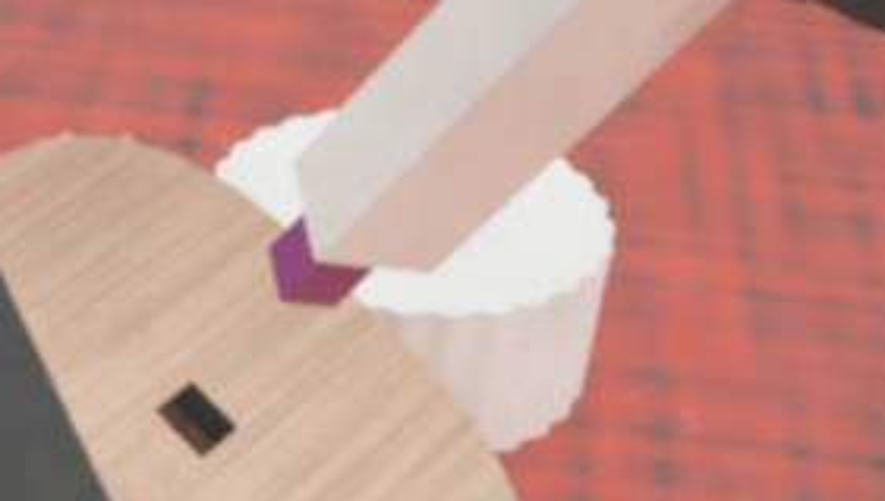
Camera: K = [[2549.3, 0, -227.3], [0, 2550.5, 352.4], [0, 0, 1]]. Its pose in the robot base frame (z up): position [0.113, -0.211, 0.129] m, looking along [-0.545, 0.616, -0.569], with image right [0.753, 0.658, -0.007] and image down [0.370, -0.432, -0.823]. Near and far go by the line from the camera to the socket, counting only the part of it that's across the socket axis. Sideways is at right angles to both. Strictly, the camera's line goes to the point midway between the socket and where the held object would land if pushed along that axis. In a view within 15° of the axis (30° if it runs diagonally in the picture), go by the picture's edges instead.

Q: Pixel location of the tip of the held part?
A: (299,279)
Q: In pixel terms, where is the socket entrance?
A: (196,419)
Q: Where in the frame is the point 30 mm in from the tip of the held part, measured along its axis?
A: (541,40)
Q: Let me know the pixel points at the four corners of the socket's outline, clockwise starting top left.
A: (153,410), (191,380), (239,428), (201,459)
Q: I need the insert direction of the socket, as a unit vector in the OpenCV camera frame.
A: [-0.34, 0.56, 0.76]
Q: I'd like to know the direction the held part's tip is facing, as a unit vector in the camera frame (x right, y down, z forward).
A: [-0.35, 0.48, 0.80]
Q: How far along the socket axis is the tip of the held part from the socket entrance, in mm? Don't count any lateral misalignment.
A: 18.2 mm
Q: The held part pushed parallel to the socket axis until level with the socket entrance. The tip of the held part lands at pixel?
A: (183,412)
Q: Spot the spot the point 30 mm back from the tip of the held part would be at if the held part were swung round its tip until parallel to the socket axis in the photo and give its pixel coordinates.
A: (533,9)
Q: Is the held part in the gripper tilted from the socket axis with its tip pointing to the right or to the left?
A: left
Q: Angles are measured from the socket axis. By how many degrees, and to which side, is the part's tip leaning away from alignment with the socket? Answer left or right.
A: 3 degrees, left
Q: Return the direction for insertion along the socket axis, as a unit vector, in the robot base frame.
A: [-0.47, 0.00, -0.88]
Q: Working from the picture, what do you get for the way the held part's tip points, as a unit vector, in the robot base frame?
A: [-0.52, 0.06, -0.85]
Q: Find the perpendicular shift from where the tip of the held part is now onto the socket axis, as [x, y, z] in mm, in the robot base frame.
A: [0.9, 0.5, -0.5]
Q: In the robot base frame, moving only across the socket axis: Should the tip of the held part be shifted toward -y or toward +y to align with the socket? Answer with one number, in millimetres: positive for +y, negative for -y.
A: 0.5
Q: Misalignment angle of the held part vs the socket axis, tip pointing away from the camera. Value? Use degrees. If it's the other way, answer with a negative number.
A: 4
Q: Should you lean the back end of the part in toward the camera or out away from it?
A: away
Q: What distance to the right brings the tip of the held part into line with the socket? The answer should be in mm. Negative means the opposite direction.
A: 1.1
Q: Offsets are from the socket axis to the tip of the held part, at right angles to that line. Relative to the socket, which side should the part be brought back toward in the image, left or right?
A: Right
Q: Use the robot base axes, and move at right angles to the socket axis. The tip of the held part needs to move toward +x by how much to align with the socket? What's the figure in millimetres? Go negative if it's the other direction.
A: 0.9
